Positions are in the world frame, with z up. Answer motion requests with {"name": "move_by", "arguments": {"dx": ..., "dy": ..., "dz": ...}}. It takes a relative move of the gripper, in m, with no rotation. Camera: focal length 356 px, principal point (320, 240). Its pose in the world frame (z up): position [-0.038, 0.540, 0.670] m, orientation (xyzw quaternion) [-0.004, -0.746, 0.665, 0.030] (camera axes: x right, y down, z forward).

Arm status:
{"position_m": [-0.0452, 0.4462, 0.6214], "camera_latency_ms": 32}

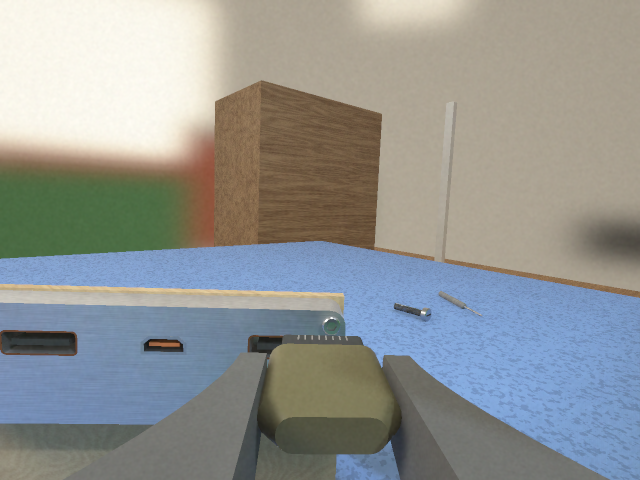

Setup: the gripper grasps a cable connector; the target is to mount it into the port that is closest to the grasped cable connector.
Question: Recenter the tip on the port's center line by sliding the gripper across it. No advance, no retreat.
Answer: {"name": "move_by", "arguments": {"dx": 0.0130, "dy": 0.0000, "dz": -0.0084}}
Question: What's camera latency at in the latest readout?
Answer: 32 ms
